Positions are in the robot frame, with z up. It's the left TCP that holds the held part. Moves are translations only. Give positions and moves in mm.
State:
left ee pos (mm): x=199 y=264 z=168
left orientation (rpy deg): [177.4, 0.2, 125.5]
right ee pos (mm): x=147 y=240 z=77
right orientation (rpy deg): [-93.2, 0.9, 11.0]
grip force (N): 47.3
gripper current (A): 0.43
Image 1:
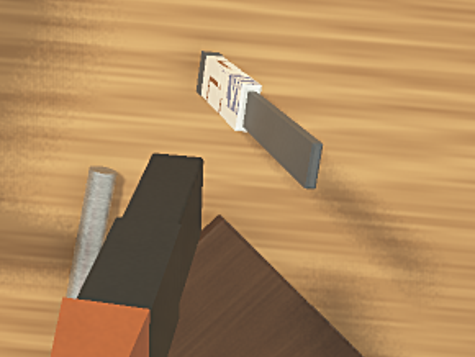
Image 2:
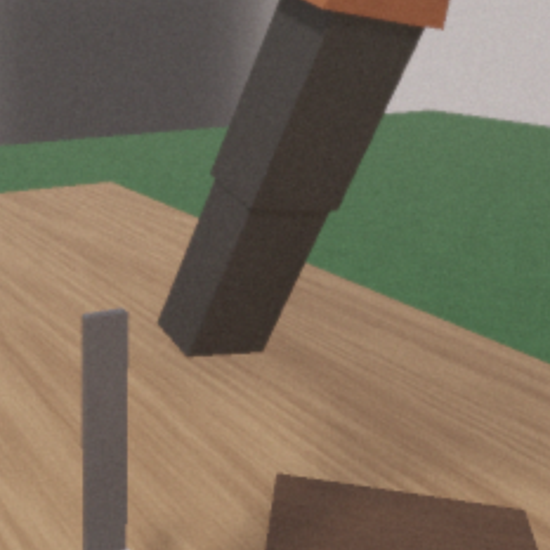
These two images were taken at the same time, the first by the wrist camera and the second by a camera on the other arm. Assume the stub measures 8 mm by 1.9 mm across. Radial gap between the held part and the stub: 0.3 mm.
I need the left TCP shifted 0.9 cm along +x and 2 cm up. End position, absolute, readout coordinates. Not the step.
x=208 y=264 z=188
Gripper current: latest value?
0.43 A
